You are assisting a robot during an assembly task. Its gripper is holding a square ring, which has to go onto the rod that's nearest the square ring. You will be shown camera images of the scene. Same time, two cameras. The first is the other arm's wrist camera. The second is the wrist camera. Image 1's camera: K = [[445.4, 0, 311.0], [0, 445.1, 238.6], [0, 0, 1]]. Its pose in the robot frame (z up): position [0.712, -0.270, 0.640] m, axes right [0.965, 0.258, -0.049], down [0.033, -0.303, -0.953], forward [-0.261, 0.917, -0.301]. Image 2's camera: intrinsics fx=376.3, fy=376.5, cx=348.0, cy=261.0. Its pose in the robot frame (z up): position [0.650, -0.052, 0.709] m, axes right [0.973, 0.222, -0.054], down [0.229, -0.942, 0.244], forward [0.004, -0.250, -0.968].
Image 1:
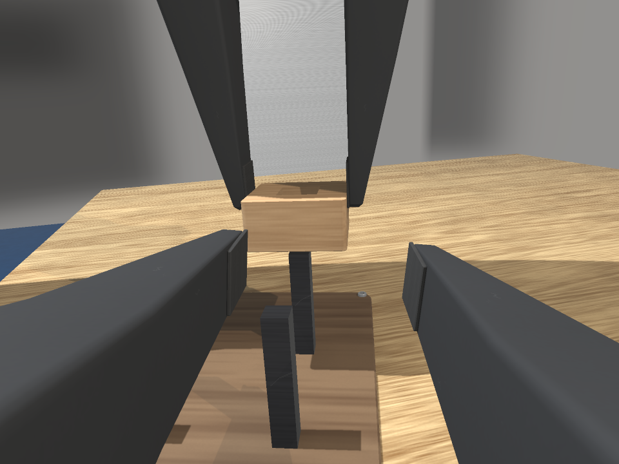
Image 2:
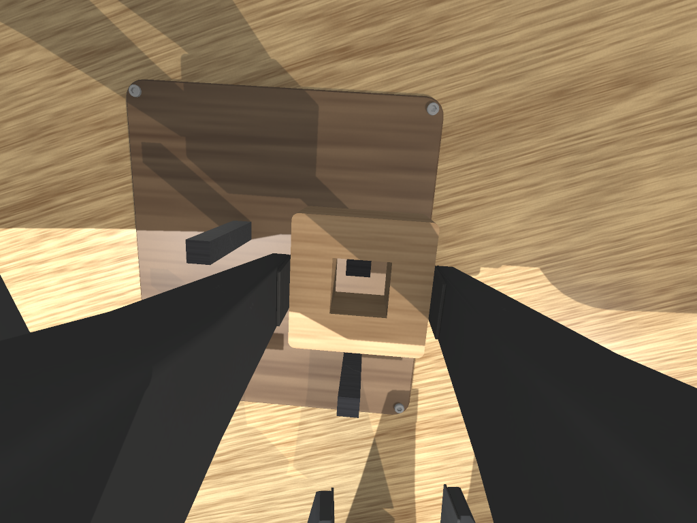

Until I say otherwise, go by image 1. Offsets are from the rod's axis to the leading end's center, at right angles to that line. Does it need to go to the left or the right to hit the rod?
left
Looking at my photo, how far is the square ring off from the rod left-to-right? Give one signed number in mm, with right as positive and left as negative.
+1.1 mm
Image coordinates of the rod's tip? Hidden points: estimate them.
[299, 251]
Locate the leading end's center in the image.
[301, 236]
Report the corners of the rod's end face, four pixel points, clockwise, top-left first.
[291, 248], [310, 247], [308, 254], [288, 254]
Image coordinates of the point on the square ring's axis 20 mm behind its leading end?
[299, 193]
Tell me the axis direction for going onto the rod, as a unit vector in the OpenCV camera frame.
[0.05, 0.95, 0.30]
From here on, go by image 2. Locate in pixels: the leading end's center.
[361, 269]
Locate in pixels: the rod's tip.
[358, 264]
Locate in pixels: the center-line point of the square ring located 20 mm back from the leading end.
[360, 287]
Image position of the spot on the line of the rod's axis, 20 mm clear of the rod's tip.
[357, 280]
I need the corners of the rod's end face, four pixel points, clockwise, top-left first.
[347, 251], [372, 253], [370, 277], [345, 275]
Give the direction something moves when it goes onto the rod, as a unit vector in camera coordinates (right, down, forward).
[0.05, -0.24, 0.97]
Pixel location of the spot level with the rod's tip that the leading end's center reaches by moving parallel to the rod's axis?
[361, 264]
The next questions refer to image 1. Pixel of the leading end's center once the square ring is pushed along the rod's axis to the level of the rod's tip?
[302, 251]
